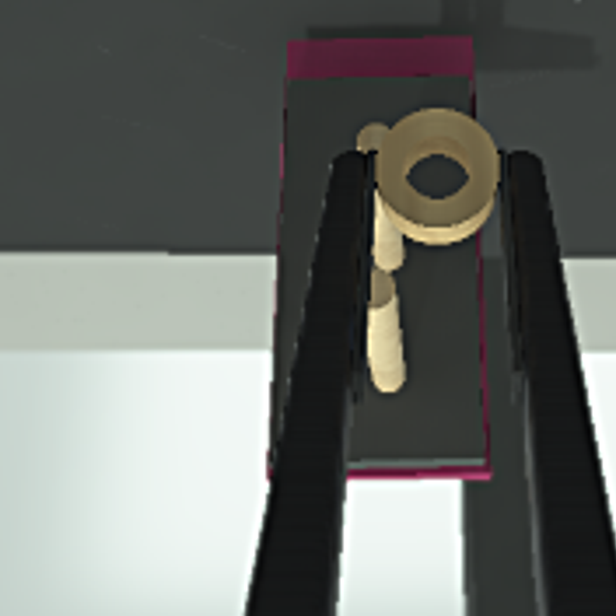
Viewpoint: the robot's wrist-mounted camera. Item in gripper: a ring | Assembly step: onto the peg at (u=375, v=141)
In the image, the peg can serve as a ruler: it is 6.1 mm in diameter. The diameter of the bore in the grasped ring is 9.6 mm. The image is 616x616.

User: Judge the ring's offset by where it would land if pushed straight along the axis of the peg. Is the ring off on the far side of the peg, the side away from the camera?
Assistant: No
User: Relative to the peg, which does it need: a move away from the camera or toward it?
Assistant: away
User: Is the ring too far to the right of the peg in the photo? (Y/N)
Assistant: Y
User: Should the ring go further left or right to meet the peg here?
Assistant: left
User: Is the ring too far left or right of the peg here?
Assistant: right
